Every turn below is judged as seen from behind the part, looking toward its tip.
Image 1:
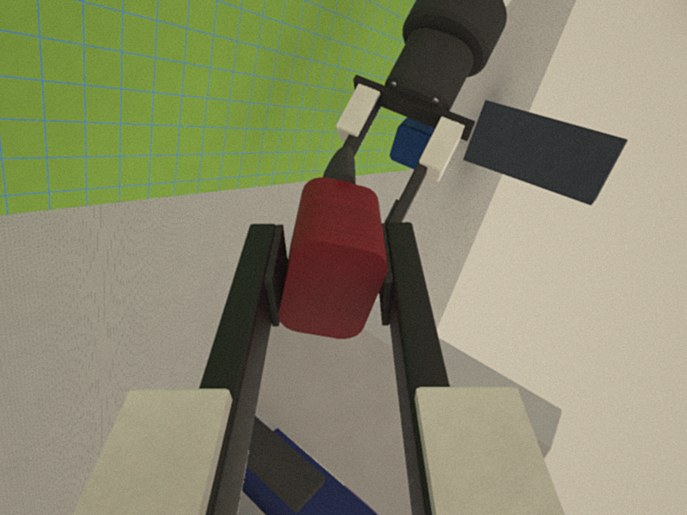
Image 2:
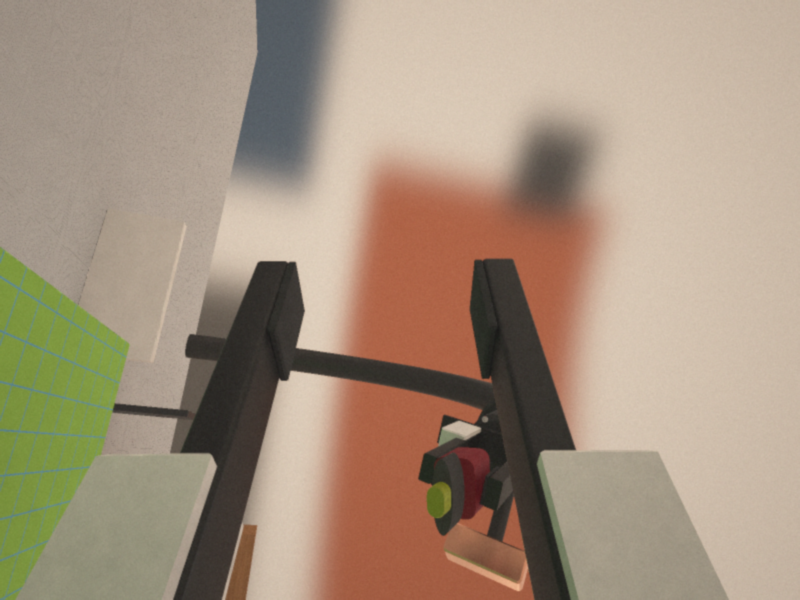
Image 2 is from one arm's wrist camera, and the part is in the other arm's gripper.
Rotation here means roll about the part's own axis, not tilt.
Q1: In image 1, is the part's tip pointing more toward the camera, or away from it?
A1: Away
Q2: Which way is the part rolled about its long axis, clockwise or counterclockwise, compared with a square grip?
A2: Clockwise
